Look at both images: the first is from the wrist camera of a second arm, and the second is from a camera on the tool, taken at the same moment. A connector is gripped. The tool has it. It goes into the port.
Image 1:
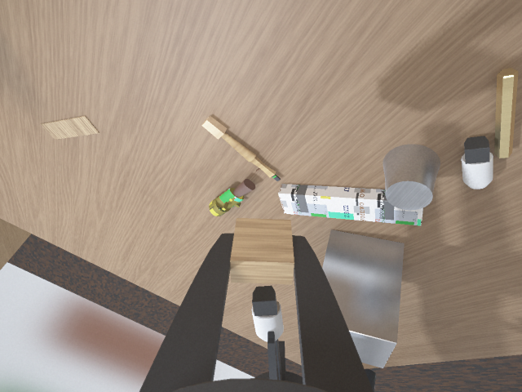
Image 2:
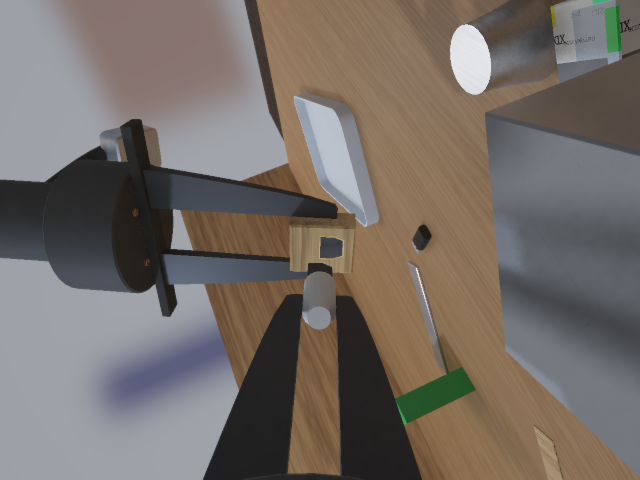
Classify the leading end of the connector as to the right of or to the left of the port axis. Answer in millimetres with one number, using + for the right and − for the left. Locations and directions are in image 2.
-6
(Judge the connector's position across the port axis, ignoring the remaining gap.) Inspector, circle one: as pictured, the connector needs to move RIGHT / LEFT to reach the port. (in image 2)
Right
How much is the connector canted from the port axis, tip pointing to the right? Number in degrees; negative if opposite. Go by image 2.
-1
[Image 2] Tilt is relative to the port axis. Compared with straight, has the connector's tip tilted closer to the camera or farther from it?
Farther from the camera.
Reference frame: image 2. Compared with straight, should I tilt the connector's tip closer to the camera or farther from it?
Closer to the camera.
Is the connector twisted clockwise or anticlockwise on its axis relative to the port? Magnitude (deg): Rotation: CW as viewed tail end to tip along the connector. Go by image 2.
0°
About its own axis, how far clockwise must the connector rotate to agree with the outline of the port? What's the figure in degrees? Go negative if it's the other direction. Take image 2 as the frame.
0
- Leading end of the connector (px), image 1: x=263, y=293
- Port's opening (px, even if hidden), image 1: x=265, y=254
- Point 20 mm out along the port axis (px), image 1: x=264, y=280
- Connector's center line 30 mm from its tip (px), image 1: x=269, y=326
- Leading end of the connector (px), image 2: x=319, y=274
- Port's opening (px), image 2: x=331, y=248
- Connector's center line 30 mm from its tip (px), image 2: x=319, y=306
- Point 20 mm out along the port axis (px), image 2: x=331, y=268
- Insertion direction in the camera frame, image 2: [0.02, -0.53, 0.85]
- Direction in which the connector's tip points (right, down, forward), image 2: [0.01, -0.41, 0.91]
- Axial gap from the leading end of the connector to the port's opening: 25 mm
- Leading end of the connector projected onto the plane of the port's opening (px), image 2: x=320, y=248
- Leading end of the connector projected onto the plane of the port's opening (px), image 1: x=265, y=261
